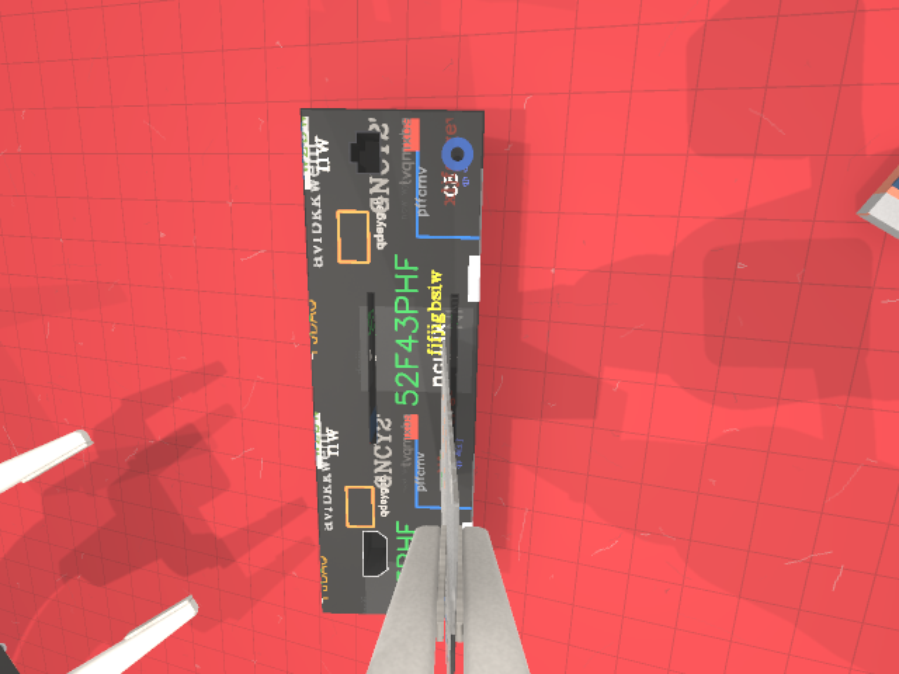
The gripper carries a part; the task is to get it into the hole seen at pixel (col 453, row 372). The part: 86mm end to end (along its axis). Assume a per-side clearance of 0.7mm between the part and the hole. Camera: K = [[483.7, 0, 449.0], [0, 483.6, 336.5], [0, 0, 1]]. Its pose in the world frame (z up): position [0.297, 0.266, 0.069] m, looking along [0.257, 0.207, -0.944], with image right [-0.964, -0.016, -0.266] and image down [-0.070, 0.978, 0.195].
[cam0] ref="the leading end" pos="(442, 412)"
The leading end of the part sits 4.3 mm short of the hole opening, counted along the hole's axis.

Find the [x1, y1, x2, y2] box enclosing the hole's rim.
[448, 295, 458, 445]
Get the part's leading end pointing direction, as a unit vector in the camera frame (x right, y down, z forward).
[-0.04, -0.31, 0.95]
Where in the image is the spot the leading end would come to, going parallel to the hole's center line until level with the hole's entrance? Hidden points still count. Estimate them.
(442, 408)
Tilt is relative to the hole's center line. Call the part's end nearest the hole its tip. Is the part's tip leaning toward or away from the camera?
It's leaning toward the camera.
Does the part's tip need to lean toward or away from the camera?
It needs to lean away from the camera.
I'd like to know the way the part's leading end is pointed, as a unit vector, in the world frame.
[0.30, -0.11, -0.95]
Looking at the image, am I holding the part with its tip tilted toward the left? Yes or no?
Yes
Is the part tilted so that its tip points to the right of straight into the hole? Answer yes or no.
no
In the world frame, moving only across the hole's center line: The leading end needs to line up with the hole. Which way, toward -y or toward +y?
-y
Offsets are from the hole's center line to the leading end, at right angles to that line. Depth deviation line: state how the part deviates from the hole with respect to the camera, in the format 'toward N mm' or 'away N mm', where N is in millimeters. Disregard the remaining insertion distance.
away 13.4 mm
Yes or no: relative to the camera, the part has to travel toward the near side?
Yes
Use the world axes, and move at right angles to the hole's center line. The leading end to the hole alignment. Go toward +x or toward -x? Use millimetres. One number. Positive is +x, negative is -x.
-3.4
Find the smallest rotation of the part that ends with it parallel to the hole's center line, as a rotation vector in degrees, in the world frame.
[6, 3, 2]
